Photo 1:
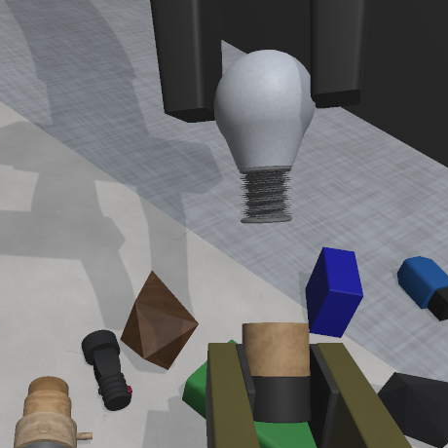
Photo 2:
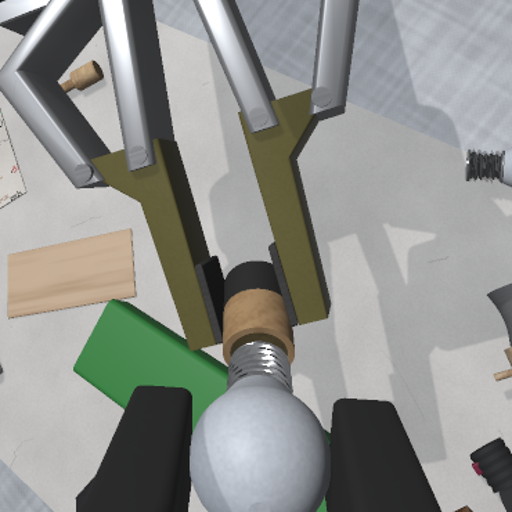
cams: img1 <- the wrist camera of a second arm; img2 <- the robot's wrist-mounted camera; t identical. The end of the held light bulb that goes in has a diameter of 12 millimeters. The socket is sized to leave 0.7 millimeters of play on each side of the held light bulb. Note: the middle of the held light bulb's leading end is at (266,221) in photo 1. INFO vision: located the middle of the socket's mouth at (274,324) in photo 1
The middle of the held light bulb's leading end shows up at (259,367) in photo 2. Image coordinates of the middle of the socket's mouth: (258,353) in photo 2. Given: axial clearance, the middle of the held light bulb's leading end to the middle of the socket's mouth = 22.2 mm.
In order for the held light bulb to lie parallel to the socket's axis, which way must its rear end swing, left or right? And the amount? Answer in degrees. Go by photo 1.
0°
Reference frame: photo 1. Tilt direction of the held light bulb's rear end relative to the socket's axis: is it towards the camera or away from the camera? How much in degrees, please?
towards, 16°
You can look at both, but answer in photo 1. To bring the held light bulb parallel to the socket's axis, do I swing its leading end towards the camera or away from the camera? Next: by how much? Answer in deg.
towards, 16°
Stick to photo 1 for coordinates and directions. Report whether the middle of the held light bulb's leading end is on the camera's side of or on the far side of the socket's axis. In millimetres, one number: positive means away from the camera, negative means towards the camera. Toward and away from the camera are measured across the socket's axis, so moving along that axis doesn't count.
-20.1
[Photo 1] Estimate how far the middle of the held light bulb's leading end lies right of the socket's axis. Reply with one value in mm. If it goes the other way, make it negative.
-1.6
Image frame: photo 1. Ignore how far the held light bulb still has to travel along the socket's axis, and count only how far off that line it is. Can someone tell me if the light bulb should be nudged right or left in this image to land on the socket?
It should be nudged right.
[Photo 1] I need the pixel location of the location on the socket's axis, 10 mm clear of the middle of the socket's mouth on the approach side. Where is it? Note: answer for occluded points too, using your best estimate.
(274,285)
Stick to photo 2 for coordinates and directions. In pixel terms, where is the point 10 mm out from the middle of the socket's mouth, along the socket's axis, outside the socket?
(259,387)
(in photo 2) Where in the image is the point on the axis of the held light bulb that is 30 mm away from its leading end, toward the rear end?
(259,479)
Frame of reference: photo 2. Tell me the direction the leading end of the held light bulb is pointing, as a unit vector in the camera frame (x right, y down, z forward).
[0.09, -0.30, 0.95]
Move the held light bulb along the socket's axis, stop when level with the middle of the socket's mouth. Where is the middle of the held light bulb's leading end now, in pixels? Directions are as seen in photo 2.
(256,288)
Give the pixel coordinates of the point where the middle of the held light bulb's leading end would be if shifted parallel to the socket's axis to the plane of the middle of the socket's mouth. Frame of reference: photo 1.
(267,319)
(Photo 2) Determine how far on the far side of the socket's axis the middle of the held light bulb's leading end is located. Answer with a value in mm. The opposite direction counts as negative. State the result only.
-20.2
